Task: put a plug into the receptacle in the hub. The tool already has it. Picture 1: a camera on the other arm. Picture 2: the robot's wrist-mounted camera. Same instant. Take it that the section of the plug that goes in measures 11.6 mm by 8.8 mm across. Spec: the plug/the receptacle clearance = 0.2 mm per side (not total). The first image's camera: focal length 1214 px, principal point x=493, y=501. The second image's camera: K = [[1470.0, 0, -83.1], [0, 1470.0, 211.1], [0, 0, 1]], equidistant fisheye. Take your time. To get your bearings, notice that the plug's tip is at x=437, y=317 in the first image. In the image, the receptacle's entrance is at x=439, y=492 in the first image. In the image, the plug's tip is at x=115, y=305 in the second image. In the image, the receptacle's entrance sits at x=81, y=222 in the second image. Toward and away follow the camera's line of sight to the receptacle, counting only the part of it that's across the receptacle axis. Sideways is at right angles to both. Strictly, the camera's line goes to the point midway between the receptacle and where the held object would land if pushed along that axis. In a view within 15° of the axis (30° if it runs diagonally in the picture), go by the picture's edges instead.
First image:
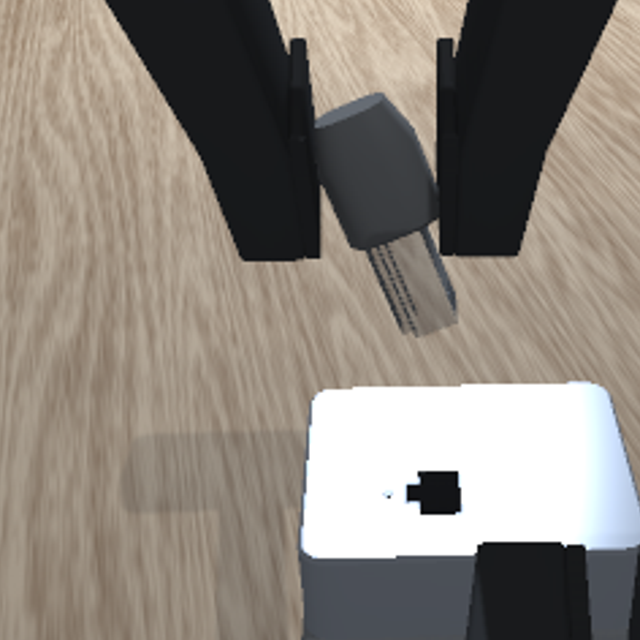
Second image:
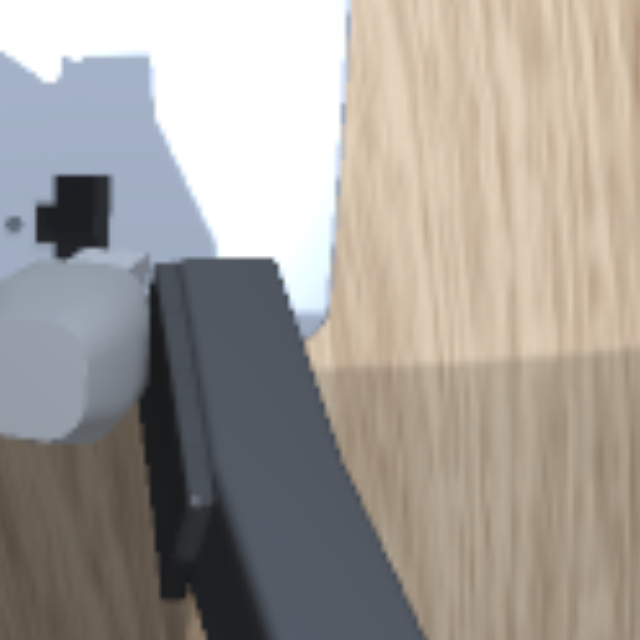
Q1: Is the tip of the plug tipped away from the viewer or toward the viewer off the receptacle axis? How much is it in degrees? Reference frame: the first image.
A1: 8 degrees toward
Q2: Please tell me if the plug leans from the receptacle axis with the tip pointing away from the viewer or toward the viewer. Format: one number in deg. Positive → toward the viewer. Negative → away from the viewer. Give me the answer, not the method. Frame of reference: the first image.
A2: 8
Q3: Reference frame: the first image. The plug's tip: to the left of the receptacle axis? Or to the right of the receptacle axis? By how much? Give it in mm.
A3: 0.1 mm left
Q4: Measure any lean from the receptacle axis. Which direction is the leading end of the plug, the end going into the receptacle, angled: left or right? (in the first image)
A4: right
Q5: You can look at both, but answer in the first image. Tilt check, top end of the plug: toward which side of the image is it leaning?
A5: Left
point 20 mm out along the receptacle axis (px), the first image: x=438, y=389
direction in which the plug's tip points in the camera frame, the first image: [0.35, 0.81, 0.48]
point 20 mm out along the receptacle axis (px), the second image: x=101, y=274
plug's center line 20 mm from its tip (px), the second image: x=65, y=347
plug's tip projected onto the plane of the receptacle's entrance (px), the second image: x=81, y=217
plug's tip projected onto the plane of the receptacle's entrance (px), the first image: x=439, y=489
